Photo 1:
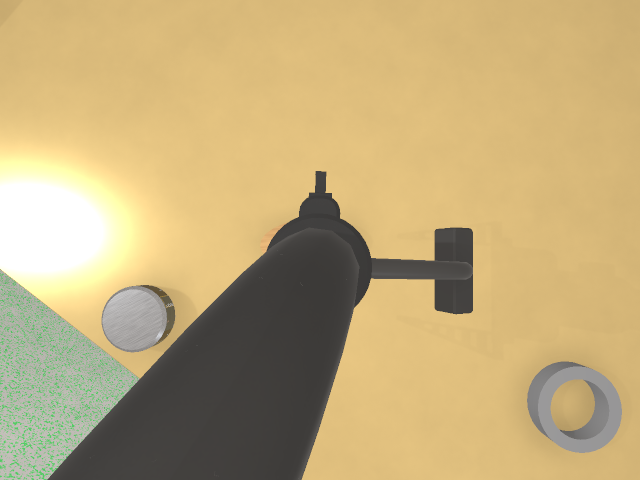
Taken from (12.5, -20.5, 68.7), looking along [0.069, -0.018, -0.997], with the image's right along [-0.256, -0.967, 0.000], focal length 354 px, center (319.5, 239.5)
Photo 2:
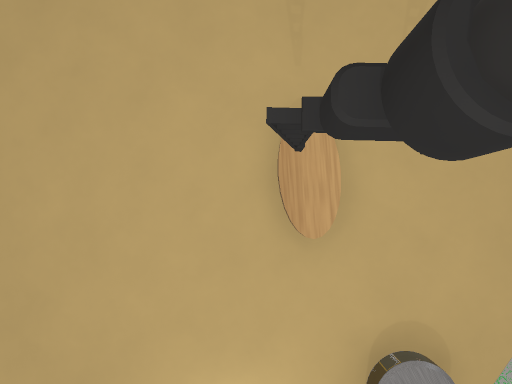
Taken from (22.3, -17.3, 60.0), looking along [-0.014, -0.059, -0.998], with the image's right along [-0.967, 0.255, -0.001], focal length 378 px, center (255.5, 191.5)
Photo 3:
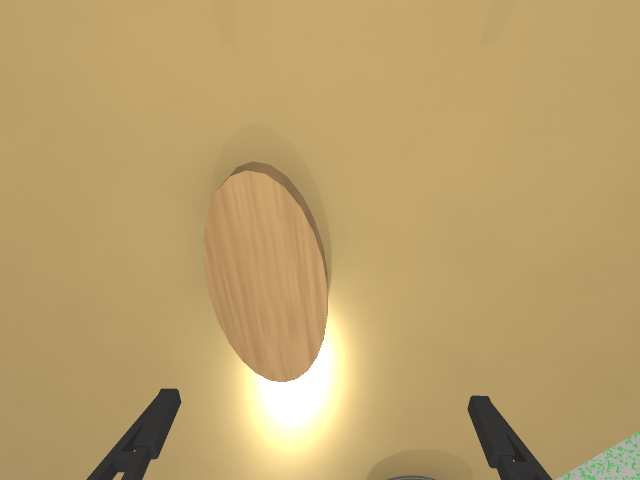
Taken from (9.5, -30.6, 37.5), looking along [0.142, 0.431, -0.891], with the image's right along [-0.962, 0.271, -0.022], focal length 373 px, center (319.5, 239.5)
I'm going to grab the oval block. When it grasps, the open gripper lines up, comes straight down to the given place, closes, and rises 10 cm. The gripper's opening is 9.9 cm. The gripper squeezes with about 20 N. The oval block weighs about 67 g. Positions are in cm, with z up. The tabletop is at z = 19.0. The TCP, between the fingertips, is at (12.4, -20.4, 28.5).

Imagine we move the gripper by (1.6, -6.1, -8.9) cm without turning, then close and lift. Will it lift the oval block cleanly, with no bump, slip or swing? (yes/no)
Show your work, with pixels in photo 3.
Open fingertips: (162, 168) and (363, 171)
Their height above the table: 0.7 cm
Way in: clear.
The fingers overlap it by 0.9 cm from their tips.
They meet a corner or a slope.
That's too steep for friction to hold.
Answer: no

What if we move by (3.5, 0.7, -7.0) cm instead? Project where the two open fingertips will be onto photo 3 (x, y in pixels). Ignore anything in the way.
(173, 306) and (358, 310)

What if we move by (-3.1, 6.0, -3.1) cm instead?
(317, 415) and (525, 420)

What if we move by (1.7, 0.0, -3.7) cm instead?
(175, 332) and (400, 337)
